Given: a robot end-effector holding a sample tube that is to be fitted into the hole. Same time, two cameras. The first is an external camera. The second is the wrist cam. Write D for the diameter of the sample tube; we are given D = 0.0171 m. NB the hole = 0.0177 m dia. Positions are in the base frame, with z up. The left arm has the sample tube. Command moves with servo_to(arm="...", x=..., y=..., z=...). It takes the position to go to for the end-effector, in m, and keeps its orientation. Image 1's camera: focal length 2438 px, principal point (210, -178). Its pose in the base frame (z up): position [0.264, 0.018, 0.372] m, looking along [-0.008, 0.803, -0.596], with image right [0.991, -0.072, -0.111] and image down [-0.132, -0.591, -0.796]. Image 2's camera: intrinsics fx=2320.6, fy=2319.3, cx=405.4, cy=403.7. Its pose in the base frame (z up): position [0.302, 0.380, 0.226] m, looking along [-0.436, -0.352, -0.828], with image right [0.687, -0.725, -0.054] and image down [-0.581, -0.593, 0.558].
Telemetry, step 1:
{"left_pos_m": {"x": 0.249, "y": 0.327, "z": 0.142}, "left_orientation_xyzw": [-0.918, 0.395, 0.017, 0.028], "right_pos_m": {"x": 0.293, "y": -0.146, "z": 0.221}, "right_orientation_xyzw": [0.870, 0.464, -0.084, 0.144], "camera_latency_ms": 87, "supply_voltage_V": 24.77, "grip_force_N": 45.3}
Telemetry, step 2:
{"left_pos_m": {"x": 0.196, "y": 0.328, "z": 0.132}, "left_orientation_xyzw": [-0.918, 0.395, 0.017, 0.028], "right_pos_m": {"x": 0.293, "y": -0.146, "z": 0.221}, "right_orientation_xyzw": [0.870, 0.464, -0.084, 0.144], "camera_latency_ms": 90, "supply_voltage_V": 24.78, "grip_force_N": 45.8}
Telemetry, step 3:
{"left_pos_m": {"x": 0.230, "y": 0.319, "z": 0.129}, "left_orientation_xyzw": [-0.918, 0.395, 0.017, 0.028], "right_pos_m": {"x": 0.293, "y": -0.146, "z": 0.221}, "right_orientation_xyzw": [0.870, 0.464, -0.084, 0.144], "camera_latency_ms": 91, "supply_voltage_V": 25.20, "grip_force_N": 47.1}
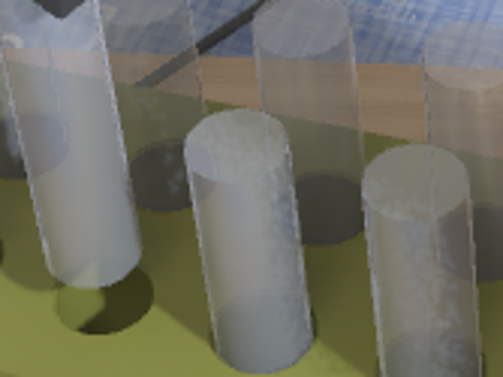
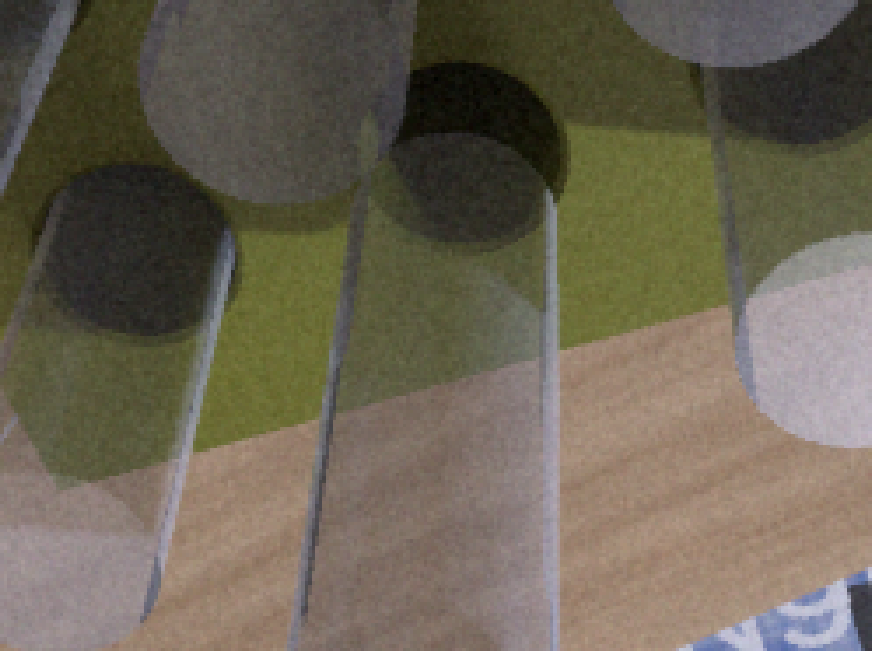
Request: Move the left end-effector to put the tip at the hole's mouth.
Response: servo_to(arm="left", x=0.230, y=0.319, z=0.119)

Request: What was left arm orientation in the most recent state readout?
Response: [-0.918, 0.395, 0.017, 0.028]
